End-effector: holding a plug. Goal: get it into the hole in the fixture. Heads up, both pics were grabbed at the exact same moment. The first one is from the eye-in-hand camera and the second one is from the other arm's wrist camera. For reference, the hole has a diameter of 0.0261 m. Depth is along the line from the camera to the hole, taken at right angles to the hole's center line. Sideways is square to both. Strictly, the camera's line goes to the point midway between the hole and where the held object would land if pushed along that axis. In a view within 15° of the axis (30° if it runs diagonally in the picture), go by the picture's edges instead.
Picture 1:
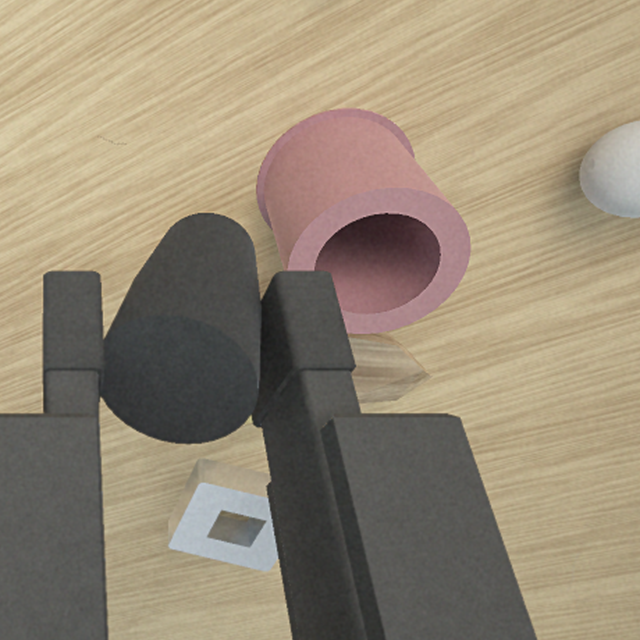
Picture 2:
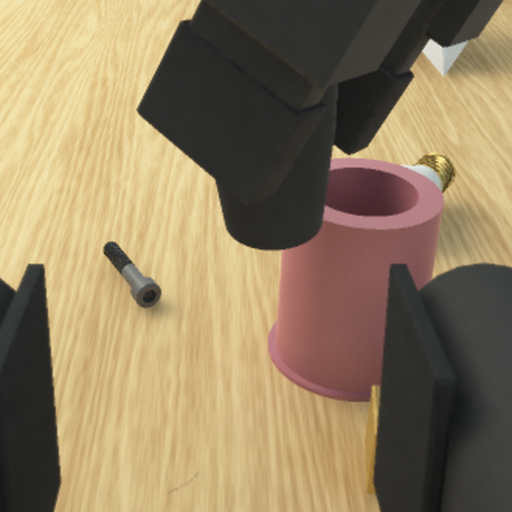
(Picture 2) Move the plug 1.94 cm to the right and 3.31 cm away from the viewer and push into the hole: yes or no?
No. Swing the plug's tail end 4 degrees to the right and 9 degrees away from the viewer, pivoting on its tip. Then make that move, and slide it straight in.
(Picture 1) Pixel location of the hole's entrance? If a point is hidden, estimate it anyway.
(375, 266)
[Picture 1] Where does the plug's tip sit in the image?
(206, 255)
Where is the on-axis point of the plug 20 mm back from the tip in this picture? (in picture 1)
(194, 303)
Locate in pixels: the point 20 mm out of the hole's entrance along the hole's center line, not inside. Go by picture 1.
(401, 316)
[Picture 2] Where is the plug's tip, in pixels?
(273, 219)
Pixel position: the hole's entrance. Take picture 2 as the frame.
(364, 190)
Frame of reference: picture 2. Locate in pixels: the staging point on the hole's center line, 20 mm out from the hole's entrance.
(372, 113)
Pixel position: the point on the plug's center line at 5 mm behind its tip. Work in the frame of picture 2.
(272, 200)
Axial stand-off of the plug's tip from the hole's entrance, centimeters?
0.79 cm
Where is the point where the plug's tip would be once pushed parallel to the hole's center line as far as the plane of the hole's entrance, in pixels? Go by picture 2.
(271, 252)
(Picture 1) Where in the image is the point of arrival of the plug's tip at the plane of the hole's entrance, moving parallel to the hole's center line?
(205, 238)
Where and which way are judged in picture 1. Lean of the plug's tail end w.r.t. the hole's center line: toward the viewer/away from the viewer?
toward
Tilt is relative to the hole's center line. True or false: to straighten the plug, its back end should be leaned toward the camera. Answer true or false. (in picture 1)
false
